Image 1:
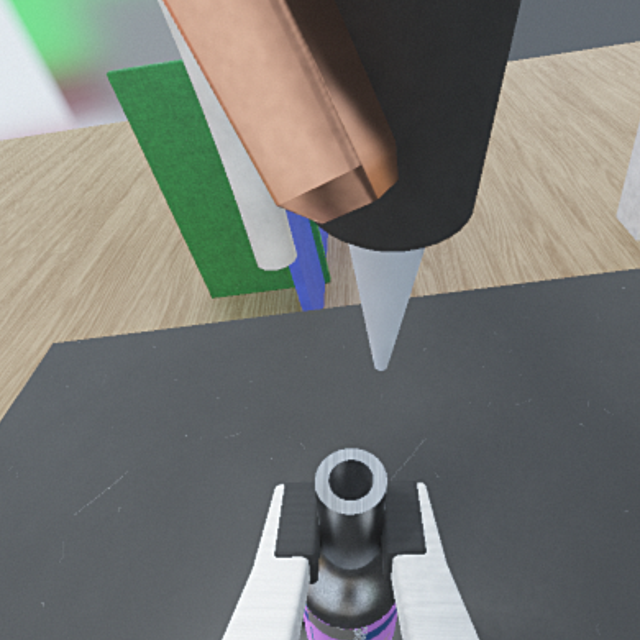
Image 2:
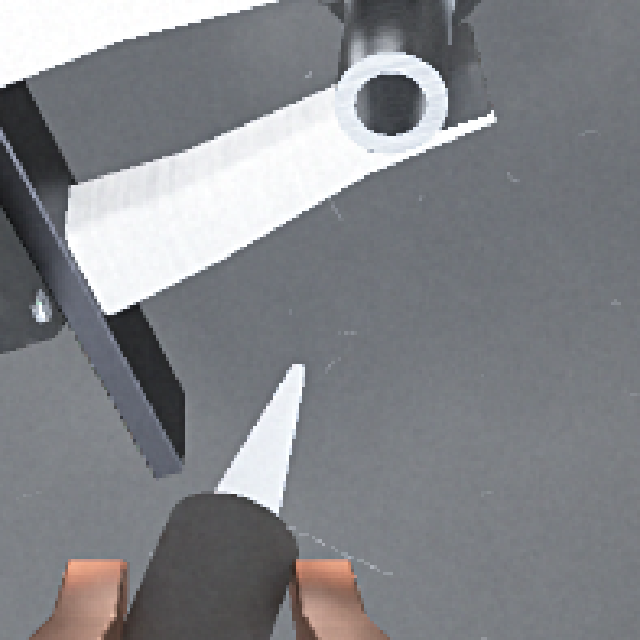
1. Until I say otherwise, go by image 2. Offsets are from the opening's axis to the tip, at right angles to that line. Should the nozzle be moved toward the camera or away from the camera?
toward the camera

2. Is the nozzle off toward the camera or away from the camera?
away from the camera

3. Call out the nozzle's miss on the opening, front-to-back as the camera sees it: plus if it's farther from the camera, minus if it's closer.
+7 mm

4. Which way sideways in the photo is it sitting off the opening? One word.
left

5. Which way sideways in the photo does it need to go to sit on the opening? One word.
right

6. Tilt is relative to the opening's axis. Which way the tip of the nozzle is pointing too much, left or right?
It points too much to the right.

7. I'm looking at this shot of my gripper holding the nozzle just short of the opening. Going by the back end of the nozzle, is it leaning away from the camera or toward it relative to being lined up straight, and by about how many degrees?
Away from the camera, 3°

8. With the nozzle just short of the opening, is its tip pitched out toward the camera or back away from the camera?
Out toward the camera

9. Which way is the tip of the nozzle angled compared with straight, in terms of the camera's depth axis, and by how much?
Toward the camera, 3°
